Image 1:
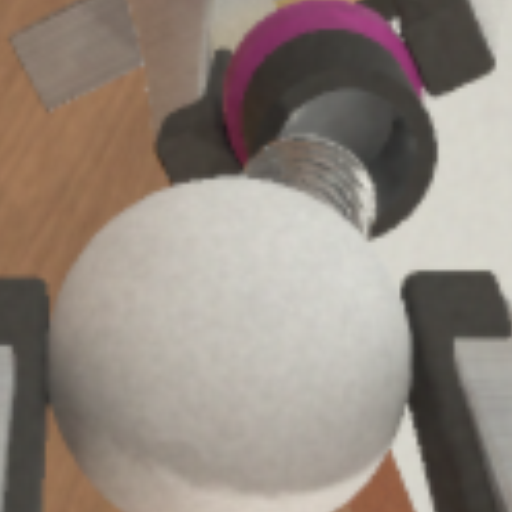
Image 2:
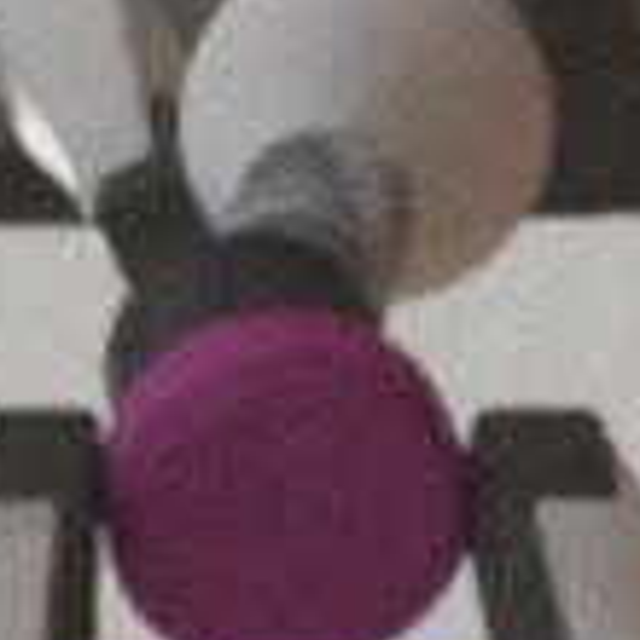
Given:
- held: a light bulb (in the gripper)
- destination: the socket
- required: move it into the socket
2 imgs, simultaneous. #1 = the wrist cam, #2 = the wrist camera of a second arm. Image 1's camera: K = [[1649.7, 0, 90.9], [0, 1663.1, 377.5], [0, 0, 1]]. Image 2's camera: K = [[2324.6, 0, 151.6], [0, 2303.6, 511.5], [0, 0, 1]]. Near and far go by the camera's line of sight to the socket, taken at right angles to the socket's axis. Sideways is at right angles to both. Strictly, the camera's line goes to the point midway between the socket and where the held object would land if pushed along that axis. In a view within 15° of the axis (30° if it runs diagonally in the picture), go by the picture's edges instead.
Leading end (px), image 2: (293, 291)
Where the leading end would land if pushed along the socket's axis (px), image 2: (311, 341)
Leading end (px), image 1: (308, 197)
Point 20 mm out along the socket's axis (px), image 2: (210, 251)
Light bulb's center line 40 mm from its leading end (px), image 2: (381, 88)

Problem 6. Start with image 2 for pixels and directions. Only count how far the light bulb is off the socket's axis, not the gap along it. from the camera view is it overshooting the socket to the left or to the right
to the right

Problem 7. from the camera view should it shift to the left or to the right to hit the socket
to the left
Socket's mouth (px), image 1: (344, 159)
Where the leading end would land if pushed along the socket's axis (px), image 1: (298, 167)
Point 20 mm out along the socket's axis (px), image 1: (373, 231)

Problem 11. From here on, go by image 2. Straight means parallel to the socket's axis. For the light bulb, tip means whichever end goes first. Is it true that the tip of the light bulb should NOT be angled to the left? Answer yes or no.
yes

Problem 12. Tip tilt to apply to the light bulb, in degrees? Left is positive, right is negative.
-19°
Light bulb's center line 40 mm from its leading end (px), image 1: (200, 415)
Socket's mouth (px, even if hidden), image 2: (243, 362)
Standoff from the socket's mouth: 0.0086 m
